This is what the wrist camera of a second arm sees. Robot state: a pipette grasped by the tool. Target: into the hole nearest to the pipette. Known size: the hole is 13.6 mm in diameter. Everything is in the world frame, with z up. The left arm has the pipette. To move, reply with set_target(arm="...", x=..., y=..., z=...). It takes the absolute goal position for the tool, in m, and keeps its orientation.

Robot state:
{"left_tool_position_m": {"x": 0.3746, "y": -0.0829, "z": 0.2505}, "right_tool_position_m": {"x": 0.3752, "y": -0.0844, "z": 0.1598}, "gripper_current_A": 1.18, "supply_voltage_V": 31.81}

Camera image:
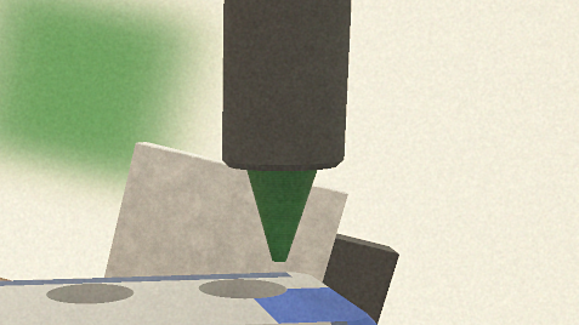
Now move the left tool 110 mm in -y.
set_target(arm="left", x=0.3746, y=-0.1929, z=0.2505)
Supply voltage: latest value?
31.81 V
